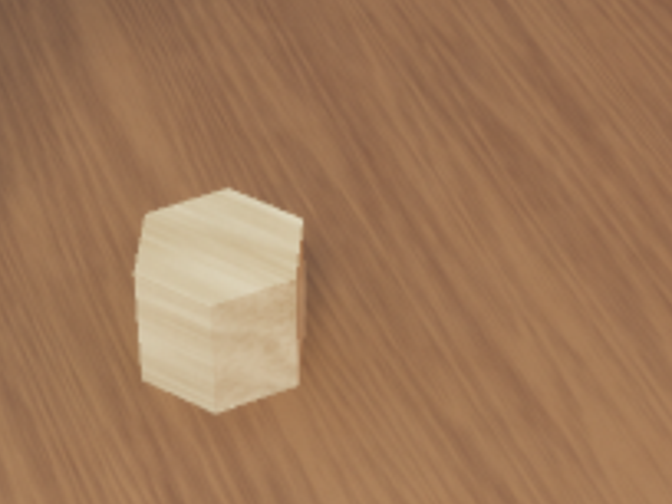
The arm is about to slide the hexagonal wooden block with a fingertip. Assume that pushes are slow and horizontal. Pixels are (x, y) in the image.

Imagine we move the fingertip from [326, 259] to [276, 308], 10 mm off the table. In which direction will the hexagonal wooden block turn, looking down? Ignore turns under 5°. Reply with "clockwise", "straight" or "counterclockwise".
clockwise
